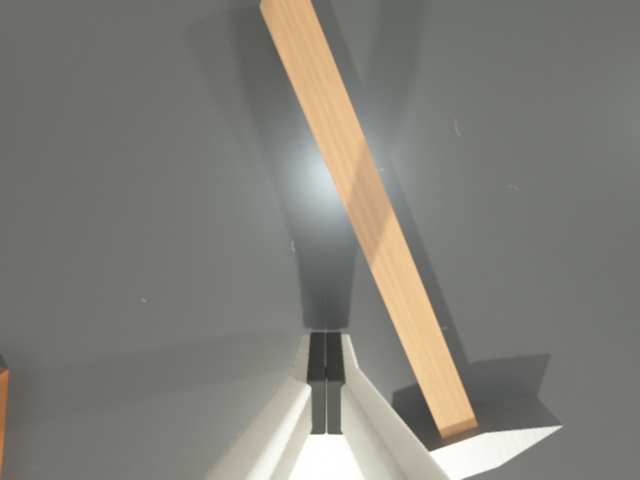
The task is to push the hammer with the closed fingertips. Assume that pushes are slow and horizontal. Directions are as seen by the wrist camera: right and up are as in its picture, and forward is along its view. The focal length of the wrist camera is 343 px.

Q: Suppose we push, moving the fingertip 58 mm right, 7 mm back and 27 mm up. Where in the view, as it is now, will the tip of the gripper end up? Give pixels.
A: (455, 298)

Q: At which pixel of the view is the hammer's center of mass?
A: (447, 414)

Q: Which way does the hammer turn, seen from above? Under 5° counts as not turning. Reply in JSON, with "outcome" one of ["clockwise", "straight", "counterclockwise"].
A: {"outcome": "clockwise"}
